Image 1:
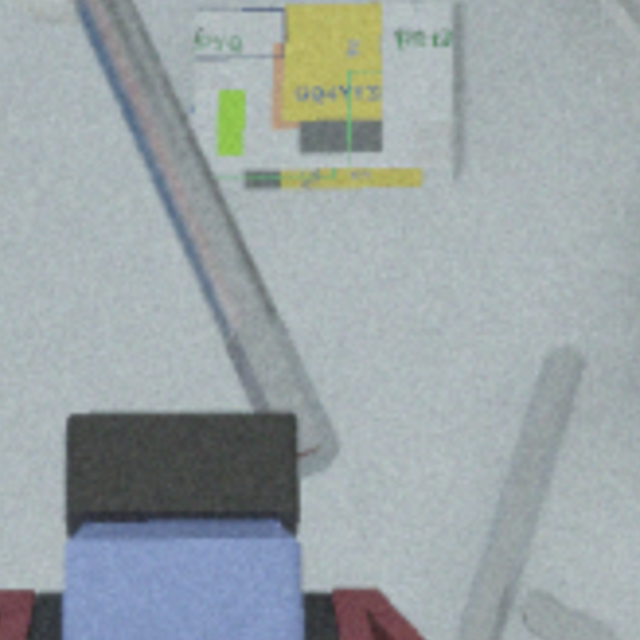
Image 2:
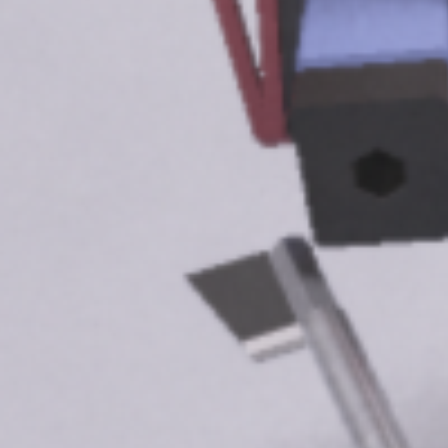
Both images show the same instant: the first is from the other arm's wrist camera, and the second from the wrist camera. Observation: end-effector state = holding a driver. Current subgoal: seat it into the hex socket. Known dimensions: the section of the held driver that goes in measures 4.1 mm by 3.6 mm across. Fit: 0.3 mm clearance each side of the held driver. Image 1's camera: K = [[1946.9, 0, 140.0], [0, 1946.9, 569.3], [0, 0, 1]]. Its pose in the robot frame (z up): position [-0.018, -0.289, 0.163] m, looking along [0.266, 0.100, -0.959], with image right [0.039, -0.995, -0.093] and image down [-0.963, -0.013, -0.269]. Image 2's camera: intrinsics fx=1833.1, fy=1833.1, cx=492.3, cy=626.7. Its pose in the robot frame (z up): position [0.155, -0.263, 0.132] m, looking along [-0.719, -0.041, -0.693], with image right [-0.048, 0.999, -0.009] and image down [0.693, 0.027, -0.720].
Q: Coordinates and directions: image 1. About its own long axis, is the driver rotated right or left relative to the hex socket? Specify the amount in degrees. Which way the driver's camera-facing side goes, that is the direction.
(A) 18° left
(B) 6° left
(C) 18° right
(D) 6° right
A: C

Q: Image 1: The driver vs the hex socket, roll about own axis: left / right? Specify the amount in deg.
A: right, 18°

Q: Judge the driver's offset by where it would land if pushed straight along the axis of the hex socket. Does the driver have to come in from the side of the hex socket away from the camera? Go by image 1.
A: Yes

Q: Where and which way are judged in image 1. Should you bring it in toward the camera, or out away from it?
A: In toward the camera

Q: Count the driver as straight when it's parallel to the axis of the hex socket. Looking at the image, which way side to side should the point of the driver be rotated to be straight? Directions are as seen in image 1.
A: Left

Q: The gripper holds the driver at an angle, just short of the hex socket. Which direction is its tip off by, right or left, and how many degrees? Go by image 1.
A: Right, 20 degrees

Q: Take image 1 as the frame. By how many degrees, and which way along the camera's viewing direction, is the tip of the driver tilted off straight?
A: 5° toward the camera

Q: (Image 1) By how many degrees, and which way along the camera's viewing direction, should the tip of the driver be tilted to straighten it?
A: 5° away from the camera

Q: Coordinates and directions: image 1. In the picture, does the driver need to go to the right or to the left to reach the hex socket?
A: It needs to go to the left.

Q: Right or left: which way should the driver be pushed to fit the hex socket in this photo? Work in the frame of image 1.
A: It should be pushed to the left.
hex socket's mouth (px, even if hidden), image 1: (181, 458)
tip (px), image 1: (313, 463)
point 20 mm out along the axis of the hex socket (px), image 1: (178, 162)
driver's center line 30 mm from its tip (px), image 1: (147, 101)
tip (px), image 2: (290, 250)
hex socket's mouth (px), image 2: (379, 175)
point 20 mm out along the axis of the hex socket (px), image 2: (367, 323)
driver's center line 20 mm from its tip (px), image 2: (362, 405)
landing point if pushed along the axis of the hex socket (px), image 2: (292, 238)
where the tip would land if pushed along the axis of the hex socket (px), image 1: (314, 491)
